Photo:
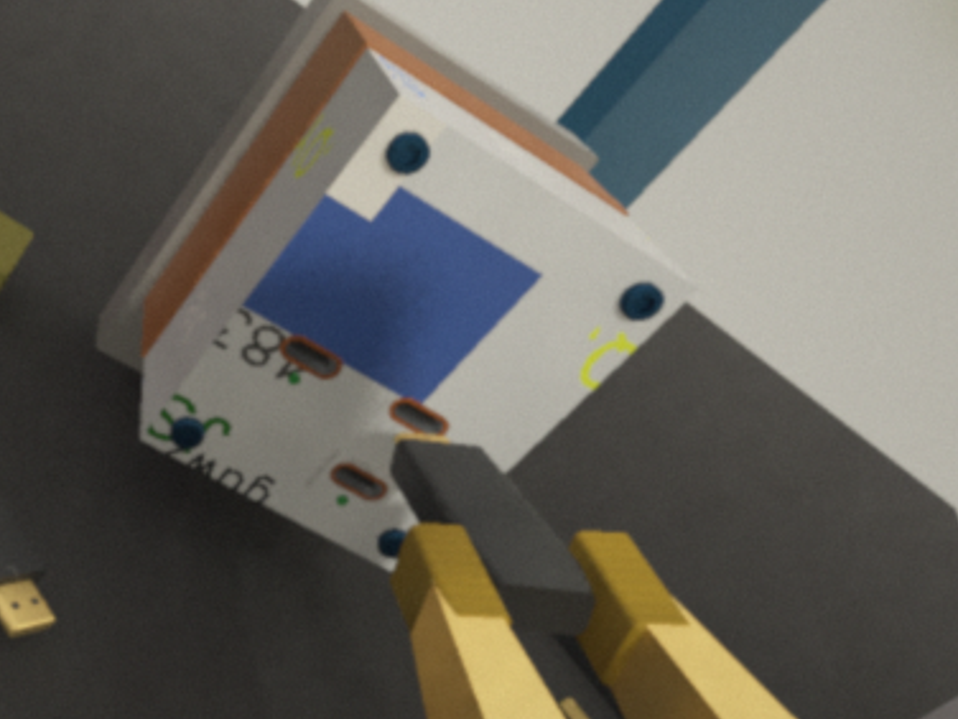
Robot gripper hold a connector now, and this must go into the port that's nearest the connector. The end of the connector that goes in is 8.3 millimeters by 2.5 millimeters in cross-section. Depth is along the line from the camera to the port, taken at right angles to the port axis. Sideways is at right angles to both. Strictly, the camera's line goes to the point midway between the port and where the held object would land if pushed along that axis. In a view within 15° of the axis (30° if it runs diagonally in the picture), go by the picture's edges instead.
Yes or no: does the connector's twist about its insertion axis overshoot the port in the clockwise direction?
No
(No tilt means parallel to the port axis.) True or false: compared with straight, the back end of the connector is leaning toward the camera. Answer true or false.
true
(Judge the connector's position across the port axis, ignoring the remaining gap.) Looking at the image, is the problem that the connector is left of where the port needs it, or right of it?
It's left of it.
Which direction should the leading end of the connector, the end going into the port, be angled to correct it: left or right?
right
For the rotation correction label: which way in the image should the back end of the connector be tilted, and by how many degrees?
Left, 7°
